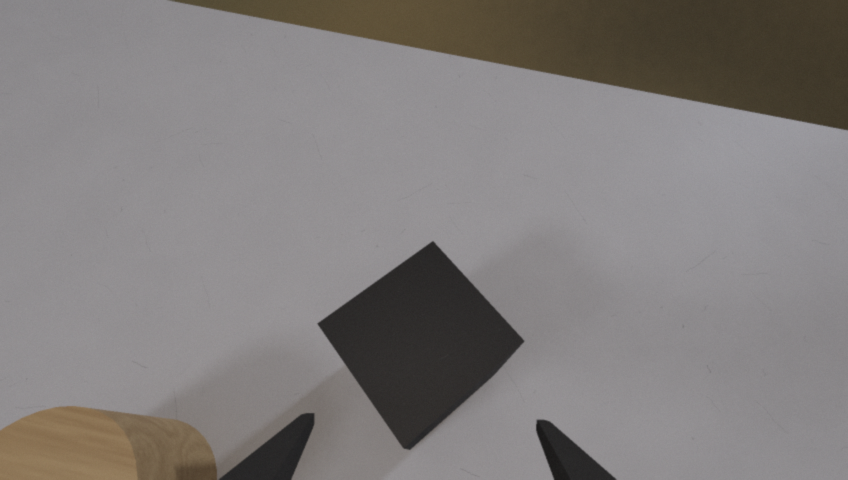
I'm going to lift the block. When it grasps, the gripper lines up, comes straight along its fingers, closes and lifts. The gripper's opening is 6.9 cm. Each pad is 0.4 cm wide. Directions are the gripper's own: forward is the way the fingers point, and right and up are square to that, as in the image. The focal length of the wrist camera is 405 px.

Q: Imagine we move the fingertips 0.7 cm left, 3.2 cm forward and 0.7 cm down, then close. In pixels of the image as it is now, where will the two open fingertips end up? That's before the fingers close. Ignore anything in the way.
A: (320, 388) and (496, 393)

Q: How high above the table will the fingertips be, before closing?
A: 4.9 cm

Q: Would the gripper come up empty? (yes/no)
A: yes
